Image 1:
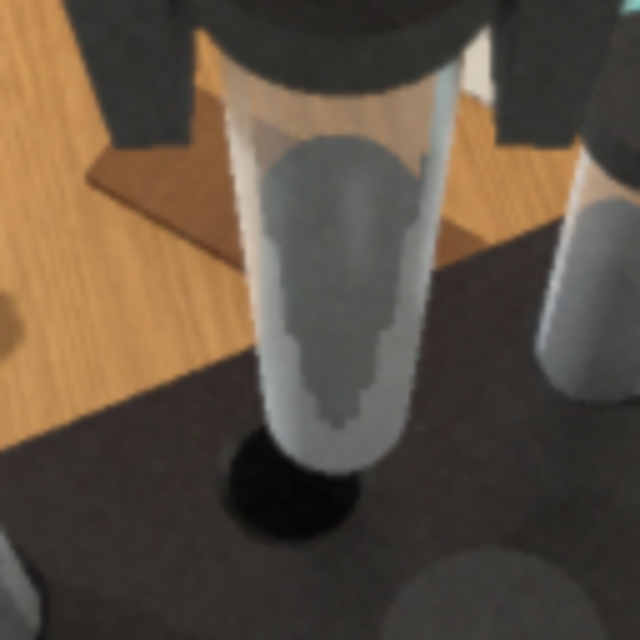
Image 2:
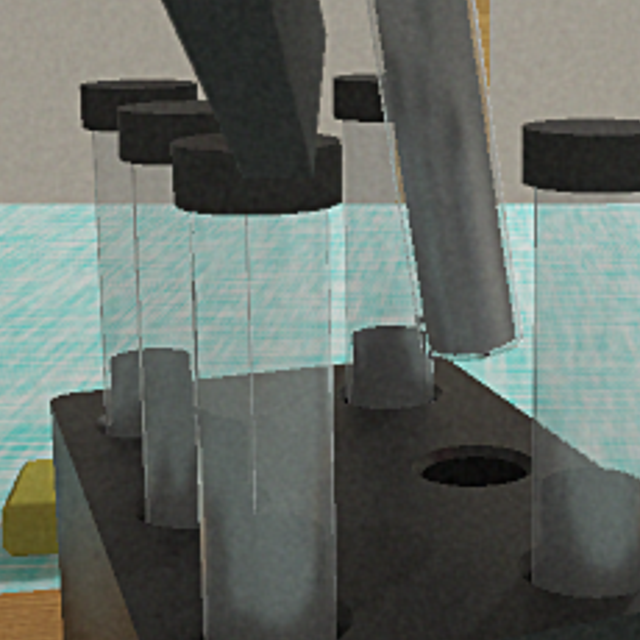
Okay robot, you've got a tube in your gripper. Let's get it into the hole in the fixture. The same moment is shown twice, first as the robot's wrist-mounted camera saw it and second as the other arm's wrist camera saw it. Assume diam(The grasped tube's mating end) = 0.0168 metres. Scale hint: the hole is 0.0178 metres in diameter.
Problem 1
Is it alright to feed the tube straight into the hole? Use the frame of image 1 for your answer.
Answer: No. Swing the tube's tail end 8° away from the viewer, pivoting on its leading end. Move the tube 5.6 mm to the left. Then push it straight in.
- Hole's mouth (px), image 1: (295, 474)
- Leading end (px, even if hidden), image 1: (337, 405)
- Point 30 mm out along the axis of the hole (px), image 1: (288, 379)
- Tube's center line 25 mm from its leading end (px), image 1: (337, 342)
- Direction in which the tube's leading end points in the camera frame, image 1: [-0.01, 0.38, 0.92]
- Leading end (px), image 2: (473, 348)
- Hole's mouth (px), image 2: (474, 465)
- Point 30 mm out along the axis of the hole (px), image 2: (473, 291)
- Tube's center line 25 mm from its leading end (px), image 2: (450, 198)
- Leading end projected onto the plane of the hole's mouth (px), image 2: (473, 476)
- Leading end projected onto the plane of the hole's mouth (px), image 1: (337, 472)
